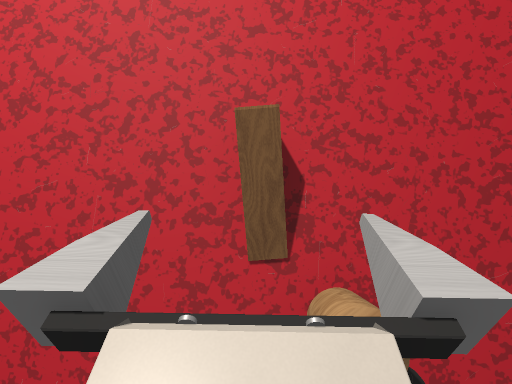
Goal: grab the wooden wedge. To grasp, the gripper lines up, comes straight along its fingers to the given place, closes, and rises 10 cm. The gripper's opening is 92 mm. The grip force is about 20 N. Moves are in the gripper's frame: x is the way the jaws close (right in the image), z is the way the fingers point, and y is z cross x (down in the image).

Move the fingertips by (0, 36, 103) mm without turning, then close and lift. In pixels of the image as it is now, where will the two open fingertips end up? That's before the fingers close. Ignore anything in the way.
(199, 163) and (315, 164)

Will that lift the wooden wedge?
Yes.

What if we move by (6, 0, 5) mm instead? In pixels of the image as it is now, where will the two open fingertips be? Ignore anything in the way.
(167, 206) and (371, 209)

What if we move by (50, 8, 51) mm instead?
(263, 169) and (419, 171)

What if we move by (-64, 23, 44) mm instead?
(77, 194) and (227, 196)

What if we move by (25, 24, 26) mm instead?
(218, 215) and (383, 218)
